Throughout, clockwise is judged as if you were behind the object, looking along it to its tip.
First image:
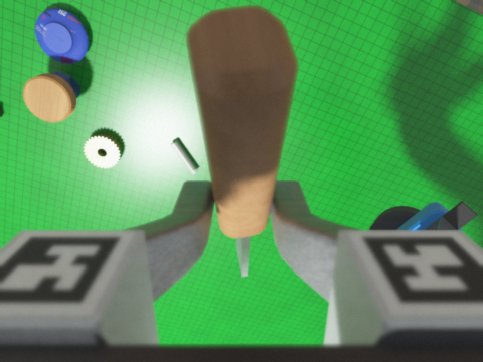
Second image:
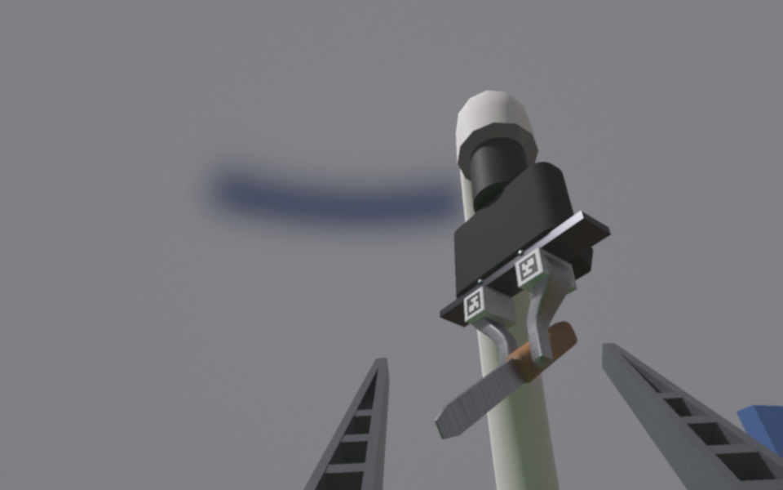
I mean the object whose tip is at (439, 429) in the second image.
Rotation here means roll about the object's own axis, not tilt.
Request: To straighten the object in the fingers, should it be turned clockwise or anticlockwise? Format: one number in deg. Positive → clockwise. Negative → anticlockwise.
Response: 11
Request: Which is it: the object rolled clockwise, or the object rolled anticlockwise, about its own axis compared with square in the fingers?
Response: Anticlockwise
